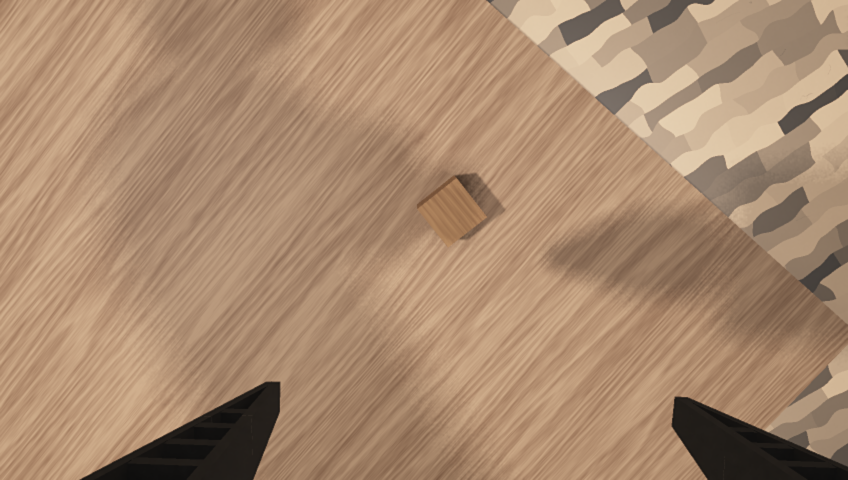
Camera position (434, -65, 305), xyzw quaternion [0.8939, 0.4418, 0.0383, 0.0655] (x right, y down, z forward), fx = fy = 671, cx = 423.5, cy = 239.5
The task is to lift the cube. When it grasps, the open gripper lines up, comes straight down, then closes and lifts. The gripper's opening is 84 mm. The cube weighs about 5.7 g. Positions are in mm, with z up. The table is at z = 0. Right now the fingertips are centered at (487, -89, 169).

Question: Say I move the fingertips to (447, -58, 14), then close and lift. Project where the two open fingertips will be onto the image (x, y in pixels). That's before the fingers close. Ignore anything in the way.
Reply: (350, 148) and (545, 157)

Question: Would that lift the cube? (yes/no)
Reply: no

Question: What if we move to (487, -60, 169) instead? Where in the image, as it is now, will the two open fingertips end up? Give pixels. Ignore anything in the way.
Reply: (386, 317) and (784, 333)

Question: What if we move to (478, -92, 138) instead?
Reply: (271, 333) and (598, 346)

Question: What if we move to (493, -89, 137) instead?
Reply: (319, 367) and (640, 379)

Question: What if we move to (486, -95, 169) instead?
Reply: (256, 413) and (648, 428)
